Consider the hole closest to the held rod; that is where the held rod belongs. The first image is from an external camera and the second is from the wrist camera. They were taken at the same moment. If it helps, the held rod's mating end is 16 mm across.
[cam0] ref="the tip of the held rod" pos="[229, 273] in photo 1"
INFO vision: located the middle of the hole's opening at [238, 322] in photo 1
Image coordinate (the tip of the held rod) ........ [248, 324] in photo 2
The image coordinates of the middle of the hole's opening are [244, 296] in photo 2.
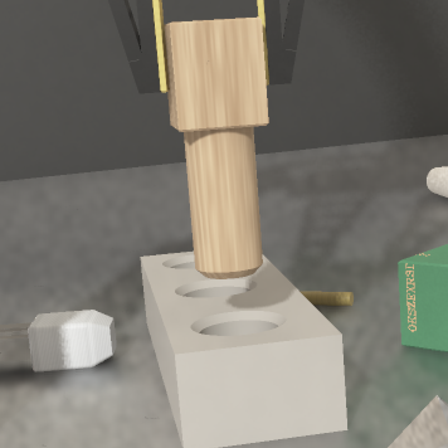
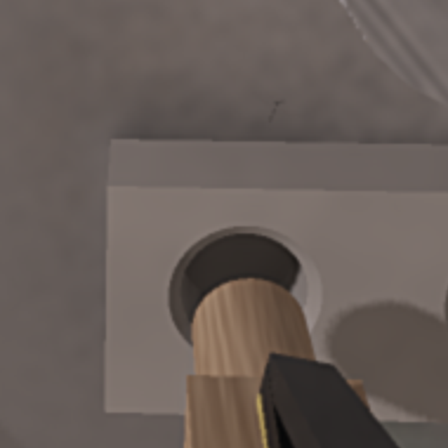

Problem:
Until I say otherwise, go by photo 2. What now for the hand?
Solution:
Shift the held rod 0.13 cm further from the camera. Then slide it straight in.
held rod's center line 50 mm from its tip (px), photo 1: [212, 56]
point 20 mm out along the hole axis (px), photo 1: [231, 240]
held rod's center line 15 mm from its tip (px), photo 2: [256, 373]
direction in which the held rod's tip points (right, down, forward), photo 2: [0.08, -0.34, 0.94]
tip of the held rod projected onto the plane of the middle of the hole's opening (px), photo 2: [242, 289]
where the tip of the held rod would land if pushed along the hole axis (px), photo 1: [233, 323]
